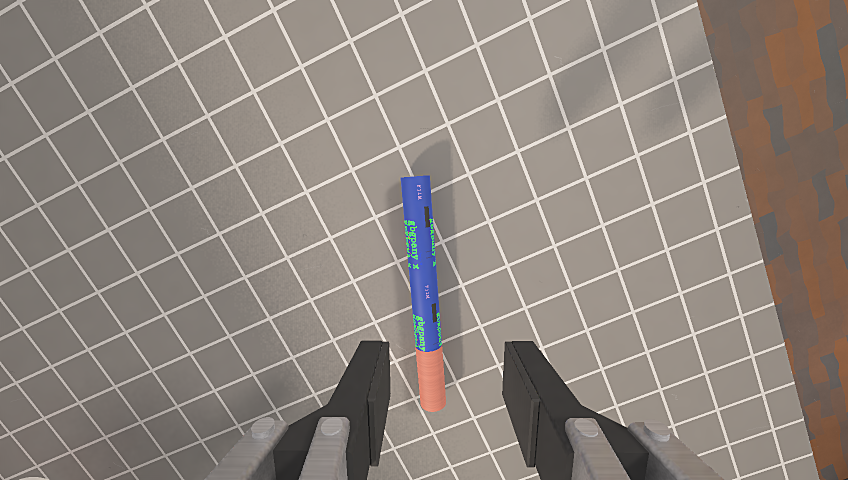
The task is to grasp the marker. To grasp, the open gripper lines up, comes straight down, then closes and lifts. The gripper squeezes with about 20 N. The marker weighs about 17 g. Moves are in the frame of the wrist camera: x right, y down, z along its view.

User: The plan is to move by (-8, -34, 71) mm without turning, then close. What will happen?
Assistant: It's held firmly, and lifts cleanly.
